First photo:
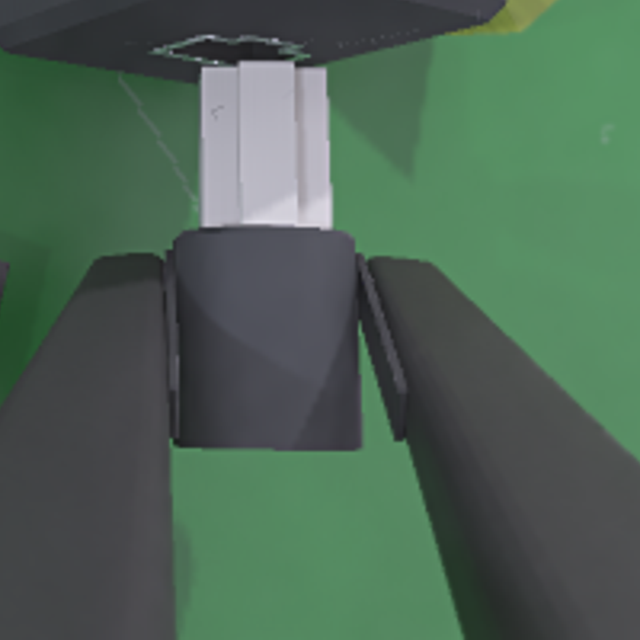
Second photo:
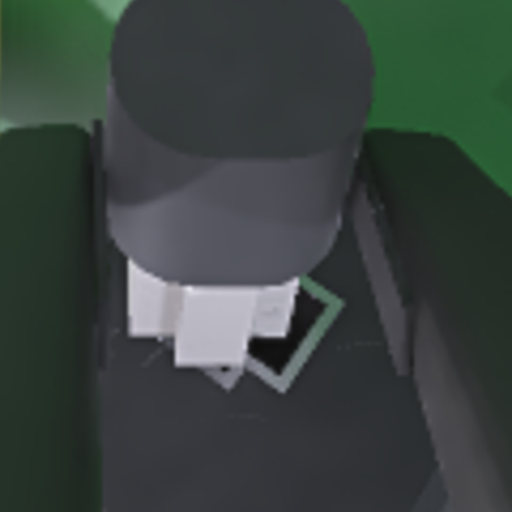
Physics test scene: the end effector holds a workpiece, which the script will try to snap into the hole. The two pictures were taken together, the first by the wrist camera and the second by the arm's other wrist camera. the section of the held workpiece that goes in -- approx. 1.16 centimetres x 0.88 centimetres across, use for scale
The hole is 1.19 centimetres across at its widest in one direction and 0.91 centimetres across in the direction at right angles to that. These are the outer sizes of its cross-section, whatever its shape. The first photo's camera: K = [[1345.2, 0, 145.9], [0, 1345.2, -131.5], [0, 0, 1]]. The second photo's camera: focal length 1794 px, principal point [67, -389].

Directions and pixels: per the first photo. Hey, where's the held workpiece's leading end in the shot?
[260, 73]
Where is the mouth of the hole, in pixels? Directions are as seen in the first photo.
[231, 53]
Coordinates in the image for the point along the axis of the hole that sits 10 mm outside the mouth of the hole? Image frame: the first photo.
[233, 157]
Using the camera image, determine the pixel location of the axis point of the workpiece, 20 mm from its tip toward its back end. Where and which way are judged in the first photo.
[265, 291]
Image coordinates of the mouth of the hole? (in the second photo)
[238, 293]
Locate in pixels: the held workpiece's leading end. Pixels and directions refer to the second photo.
[205, 293]
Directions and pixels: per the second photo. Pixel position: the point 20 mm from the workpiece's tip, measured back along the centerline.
[225, 163]
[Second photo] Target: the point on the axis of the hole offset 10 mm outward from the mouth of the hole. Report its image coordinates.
[247, 232]
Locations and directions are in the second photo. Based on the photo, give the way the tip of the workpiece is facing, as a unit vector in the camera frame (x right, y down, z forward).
[-0.02, 0.71, 0.70]
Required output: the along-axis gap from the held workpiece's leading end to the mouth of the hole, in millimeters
2
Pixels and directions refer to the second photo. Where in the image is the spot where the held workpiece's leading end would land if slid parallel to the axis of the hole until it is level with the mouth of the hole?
[203, 305]
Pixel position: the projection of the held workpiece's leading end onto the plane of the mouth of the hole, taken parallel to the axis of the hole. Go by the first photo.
[260, 51]
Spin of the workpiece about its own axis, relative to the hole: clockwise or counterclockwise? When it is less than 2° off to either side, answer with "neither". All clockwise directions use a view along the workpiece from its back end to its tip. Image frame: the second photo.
counterclockwise
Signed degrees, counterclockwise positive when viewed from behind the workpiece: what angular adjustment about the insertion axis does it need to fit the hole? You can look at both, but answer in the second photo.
-37
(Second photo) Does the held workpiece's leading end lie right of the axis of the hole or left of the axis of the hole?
left
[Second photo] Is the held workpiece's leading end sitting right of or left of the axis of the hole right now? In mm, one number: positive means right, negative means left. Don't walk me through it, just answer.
-2
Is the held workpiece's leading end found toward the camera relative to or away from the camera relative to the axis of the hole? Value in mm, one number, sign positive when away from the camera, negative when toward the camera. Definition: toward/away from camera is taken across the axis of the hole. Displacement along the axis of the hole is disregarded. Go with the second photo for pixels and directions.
-1
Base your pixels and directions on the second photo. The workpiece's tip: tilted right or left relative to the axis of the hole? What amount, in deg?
1° left
